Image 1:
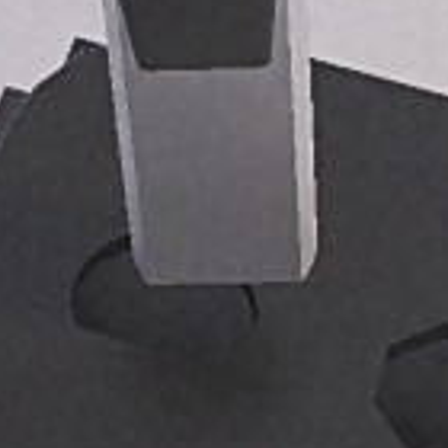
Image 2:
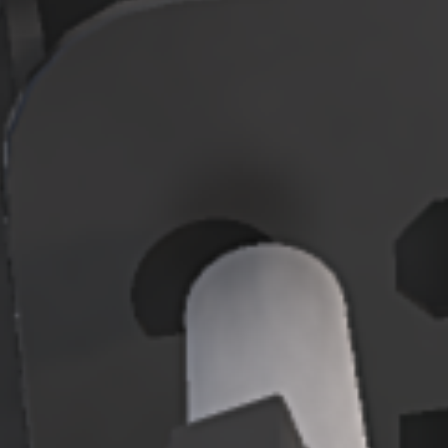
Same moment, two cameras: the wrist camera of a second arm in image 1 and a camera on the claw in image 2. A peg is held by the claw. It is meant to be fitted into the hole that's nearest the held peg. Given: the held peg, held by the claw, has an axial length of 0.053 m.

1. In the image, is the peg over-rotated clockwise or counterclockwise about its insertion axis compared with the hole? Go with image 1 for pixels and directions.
counterclockwise

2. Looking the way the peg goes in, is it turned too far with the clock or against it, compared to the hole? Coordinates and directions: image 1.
Against it

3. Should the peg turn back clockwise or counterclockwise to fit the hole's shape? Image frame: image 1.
clockwise

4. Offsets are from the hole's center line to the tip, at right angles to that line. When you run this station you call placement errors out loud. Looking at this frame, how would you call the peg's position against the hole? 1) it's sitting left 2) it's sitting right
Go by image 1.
2

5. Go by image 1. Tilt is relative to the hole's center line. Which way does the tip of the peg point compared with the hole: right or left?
Right

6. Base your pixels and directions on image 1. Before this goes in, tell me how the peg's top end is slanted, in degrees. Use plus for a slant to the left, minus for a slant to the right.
+7°

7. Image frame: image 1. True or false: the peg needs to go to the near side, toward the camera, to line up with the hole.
True

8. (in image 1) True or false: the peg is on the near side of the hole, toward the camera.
False
